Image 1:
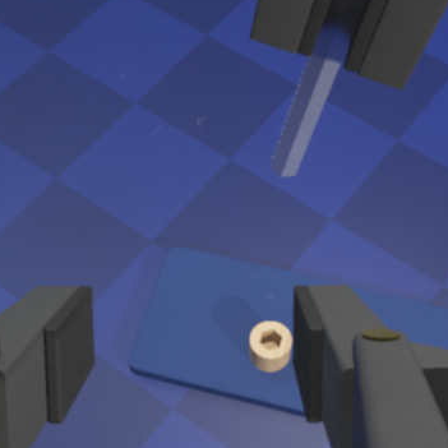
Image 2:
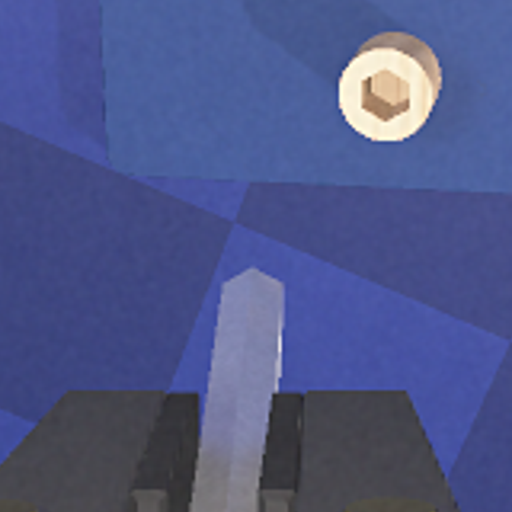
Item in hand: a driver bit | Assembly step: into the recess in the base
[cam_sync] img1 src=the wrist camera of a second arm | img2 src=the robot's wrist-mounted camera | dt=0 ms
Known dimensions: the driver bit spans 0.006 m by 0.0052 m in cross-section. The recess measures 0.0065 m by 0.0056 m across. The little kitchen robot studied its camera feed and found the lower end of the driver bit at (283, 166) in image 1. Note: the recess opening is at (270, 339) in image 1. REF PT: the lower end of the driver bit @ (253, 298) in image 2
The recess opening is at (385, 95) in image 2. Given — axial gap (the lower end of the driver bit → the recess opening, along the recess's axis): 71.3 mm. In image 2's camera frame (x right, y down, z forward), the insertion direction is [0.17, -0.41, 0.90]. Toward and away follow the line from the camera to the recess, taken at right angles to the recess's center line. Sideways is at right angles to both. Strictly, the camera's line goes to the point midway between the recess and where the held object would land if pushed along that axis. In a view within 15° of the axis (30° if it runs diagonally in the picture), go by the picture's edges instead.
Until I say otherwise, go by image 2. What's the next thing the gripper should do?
Tilt the driver bit's back end 8° to the left and 6° away from the viewer, pivoting on its tip. Shift the driver bit 0.001 m to the right and 0.001 m away from the viewer. Then slide it straight in.
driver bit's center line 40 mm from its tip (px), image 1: (342, 11)
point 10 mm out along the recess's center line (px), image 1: (272, 321)
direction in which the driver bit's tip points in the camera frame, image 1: [-0.18, 0.47, 0.87]
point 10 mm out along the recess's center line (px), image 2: (372, 119)
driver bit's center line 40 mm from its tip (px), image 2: (234, 483)
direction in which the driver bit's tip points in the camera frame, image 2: [0.00, -0.39, 0.92]
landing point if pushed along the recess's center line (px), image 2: (377, 84)
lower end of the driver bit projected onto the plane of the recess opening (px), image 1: (268, 334)
